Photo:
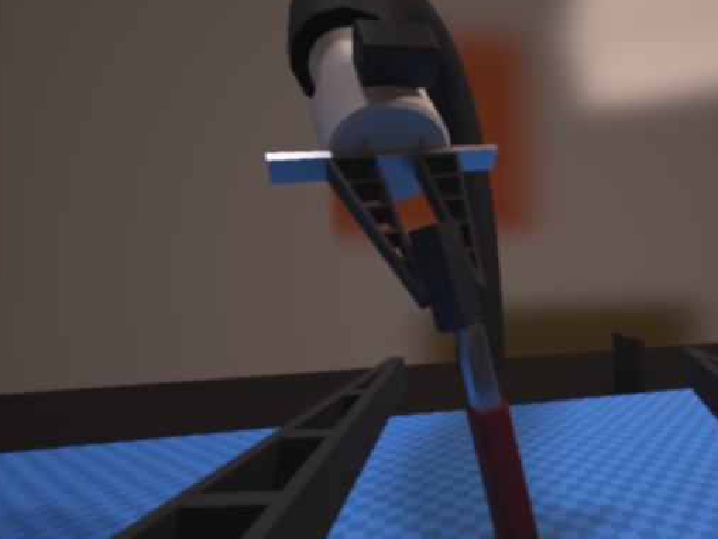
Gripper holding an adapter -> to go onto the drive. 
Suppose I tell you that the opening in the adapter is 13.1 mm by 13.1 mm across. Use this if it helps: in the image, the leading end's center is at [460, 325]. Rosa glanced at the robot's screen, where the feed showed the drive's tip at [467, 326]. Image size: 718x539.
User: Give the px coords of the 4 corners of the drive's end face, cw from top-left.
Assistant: [452, 329], [474, 322], [483, 324], [460, 331]
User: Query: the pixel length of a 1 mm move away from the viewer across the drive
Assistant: 0.3
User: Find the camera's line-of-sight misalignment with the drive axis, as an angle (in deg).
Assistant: 80.0
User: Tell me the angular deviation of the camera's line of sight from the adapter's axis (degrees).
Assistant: 80.4
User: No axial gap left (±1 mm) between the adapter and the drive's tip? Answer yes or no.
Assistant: No
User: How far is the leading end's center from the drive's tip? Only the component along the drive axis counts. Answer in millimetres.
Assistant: 3.9 mm
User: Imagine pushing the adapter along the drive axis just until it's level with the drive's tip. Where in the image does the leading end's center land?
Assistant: [462, 332]
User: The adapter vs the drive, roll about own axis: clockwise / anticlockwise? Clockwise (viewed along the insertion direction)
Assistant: Anticlockwise
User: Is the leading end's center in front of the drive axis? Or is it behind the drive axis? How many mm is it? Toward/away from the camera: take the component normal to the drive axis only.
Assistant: Unclear from this view: somewhere between 23.0 mm in front and 5.0 mm in front. A closer look or another angle would help.
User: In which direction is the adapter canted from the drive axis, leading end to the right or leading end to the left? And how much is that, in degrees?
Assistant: 3.0° right
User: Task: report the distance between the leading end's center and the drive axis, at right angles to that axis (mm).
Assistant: 13.2
